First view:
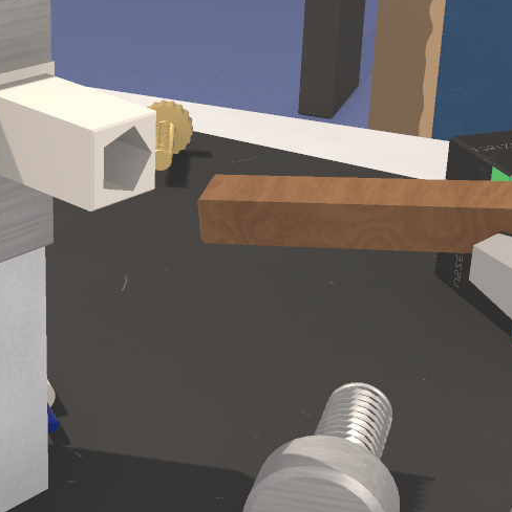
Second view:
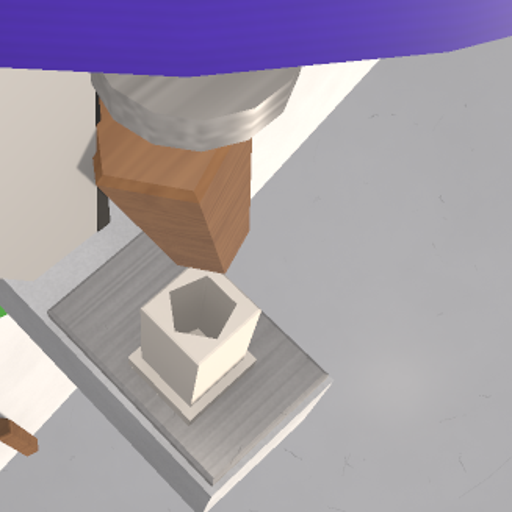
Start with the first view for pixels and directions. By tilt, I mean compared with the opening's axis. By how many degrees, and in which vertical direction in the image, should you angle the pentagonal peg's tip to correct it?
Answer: 17.4° up

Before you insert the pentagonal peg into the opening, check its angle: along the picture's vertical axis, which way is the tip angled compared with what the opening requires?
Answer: Down

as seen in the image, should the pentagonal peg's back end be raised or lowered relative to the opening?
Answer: it should be lowered.

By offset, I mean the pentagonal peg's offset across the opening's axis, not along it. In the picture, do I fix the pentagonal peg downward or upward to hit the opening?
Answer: Fix it upward in the picture.

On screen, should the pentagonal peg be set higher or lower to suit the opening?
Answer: higher

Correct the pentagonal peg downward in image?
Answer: No

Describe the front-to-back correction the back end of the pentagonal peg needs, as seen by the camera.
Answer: Leaning toward the camera
